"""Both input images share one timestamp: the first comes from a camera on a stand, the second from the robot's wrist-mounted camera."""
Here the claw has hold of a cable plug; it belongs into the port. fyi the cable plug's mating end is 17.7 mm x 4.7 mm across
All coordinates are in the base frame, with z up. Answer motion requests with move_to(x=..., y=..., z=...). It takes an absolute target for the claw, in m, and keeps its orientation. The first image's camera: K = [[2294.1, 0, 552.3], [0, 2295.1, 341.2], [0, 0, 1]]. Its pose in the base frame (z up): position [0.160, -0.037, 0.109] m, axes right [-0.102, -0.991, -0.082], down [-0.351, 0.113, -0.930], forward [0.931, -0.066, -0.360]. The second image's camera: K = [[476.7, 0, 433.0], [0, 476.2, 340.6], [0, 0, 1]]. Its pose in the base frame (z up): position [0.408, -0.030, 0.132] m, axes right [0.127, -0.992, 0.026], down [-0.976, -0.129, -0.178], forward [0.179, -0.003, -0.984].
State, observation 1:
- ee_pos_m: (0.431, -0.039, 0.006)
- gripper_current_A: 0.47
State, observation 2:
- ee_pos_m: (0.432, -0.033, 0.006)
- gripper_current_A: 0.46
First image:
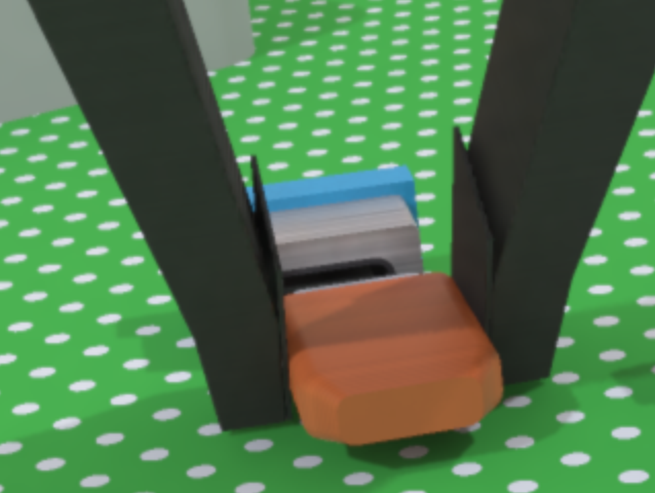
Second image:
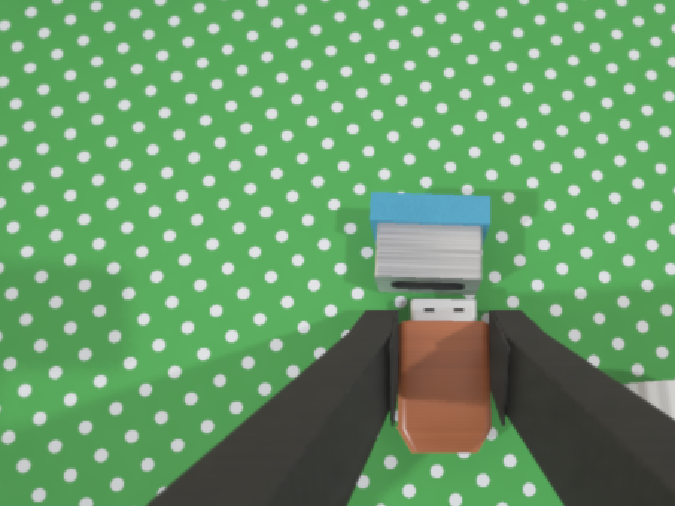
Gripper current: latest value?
0.46 A
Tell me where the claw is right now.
(0.432, -0.033, 0.006)
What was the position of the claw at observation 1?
(0.431, -0.039, 0.006)
